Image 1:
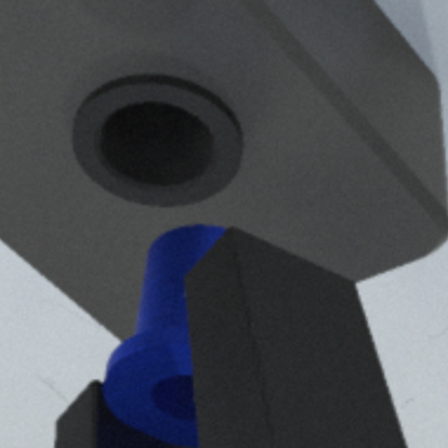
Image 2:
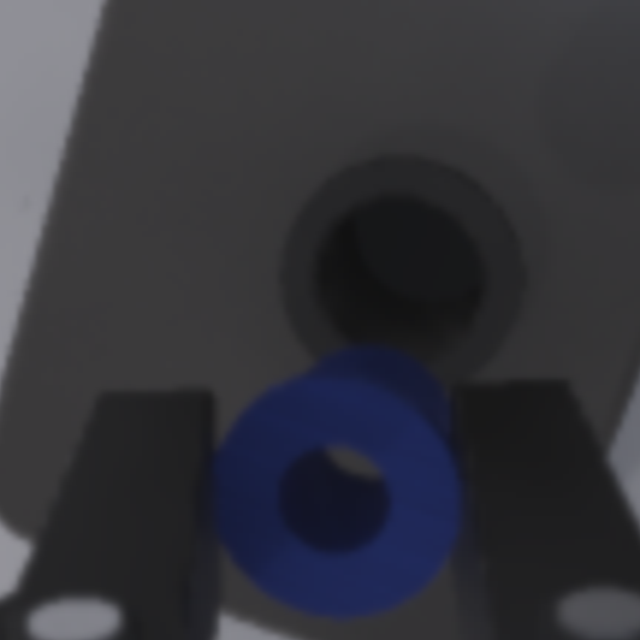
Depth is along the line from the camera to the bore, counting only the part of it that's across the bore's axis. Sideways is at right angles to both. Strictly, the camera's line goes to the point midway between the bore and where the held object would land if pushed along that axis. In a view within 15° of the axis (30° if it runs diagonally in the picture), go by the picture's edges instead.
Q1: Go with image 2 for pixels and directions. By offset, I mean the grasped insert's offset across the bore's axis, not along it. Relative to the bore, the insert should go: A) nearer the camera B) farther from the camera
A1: A
